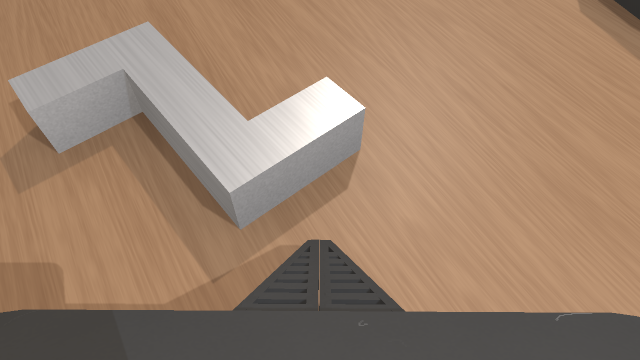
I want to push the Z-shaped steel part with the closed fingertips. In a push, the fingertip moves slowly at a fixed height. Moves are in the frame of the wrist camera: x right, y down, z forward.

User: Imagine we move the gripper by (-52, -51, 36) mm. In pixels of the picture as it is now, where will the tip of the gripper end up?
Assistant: (203, 126)

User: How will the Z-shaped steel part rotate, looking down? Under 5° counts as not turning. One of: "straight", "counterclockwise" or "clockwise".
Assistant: straight

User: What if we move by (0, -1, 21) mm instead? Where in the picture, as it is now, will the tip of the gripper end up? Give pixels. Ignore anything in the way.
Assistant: (319, 240)

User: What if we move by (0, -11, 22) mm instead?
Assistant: (319, 216)

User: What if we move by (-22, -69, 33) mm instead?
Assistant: (268, 85)
